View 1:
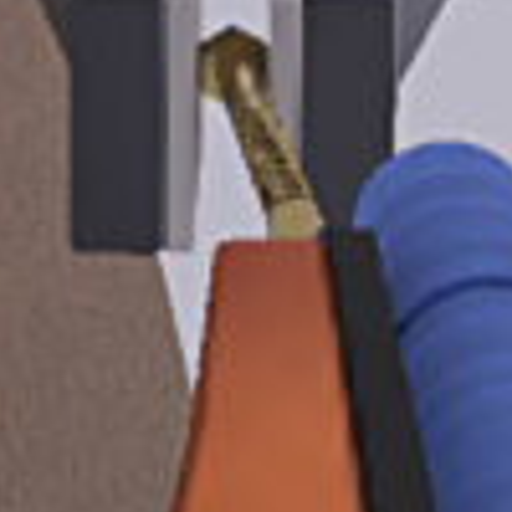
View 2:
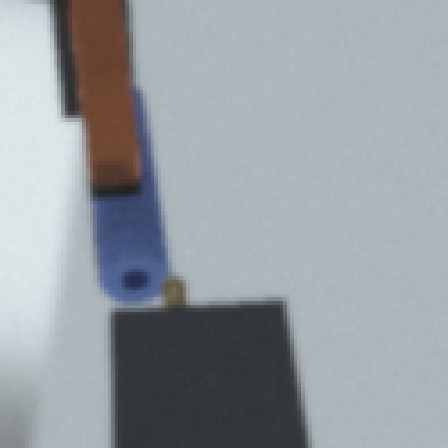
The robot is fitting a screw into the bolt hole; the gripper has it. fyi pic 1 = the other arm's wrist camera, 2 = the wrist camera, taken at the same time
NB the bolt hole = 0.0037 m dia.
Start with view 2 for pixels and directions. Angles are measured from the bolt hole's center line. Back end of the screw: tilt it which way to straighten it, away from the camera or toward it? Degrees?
Away from the camera, 7°
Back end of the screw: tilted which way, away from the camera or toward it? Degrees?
Toward the camera, 7°
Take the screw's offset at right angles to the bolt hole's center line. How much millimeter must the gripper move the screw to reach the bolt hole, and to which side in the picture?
4.6 mm to the left
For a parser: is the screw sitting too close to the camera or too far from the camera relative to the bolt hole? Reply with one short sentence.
It is too close to the camera.
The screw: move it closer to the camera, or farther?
Farther
